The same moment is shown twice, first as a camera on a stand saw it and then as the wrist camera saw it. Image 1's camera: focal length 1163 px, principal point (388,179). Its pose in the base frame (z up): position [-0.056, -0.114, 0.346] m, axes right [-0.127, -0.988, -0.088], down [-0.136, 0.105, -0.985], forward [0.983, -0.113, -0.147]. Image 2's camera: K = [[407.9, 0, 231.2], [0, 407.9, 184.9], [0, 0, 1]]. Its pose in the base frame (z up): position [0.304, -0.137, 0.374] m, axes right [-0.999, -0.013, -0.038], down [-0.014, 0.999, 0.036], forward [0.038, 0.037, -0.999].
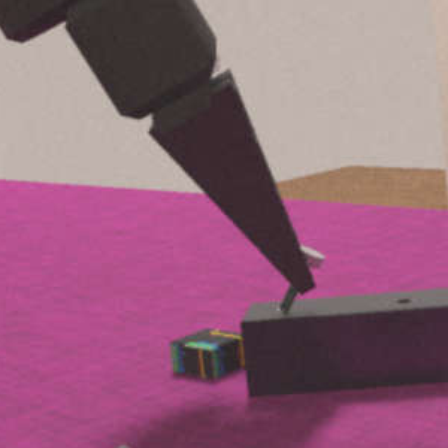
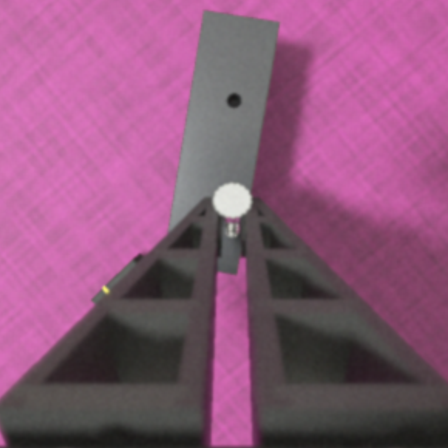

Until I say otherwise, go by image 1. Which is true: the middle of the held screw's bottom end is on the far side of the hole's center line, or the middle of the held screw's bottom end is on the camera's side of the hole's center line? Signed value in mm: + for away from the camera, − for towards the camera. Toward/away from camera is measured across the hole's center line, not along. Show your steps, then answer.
Lower end at (283,312), hole at (404,301)
Gap along the axis ≈ 1.0 mm
Pushed straight in, it lands at (283,315)
Its miss has a component of 1.9 px towards the camera
Scale that way ≈ 0.79 px/mm
Offset = 1.9 / 0.79 = 2.4 mm
So: -2.4
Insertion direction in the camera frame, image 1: [0.09, 0.99, 0.15]
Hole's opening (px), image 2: (234,100)
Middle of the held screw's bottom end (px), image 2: (232,230)
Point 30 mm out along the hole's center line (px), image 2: (230,78)
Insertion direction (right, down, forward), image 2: [0.04, -0.04, 1.00]
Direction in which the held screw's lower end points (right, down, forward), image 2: [0.00, 0.46, 0.89]
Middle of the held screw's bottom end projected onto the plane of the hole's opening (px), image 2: (232,230)
